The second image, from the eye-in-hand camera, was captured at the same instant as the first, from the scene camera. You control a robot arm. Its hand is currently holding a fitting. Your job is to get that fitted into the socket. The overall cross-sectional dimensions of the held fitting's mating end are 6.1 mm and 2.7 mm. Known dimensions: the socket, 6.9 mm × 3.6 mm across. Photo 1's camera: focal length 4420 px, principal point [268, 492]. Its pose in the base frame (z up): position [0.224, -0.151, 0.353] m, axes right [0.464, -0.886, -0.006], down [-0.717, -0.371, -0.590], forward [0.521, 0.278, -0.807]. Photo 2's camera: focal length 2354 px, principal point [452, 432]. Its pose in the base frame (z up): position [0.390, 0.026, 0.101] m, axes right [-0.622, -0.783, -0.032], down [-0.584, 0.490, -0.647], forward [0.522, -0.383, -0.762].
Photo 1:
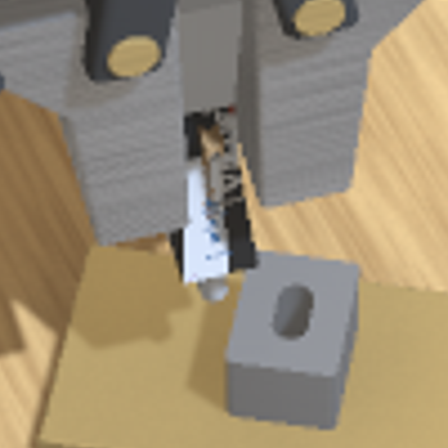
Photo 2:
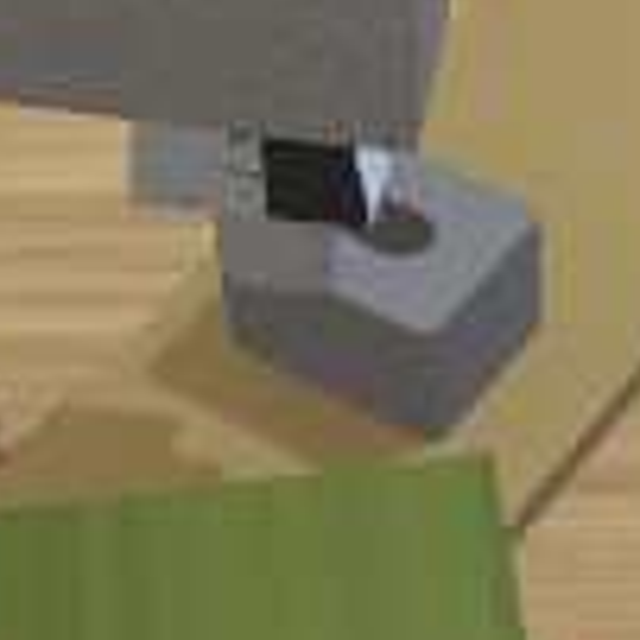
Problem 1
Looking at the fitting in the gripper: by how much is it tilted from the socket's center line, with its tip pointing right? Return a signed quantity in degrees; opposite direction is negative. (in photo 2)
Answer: 0
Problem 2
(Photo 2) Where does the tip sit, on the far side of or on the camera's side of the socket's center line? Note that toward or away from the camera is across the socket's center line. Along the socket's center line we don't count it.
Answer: camera's side
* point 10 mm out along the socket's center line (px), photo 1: [292, 247]
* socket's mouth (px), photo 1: [293, 312]
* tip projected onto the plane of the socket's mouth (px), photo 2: [286, 316]
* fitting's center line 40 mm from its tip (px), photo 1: [191, 7]
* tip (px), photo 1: [209, 279]
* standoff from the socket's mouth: 3.5 mm
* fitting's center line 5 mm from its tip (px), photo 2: [271, 201]
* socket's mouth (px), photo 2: [377, 220]
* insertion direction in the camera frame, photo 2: [0.03, 0.65, 0.76]
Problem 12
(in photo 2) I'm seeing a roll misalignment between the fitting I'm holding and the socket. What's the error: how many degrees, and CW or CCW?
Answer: 25° CCW
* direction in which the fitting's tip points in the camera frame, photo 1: [0.03, 0.58, 0.82]
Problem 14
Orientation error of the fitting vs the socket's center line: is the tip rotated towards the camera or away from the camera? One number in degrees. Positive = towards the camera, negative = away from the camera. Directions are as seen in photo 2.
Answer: -2
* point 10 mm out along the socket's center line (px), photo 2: [366, 79]
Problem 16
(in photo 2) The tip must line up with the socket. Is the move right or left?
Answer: right
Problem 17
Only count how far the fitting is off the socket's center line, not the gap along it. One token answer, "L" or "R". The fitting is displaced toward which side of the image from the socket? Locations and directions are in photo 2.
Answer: L
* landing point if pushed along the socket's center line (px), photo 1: [210, 301]
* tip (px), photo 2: [280, 270]
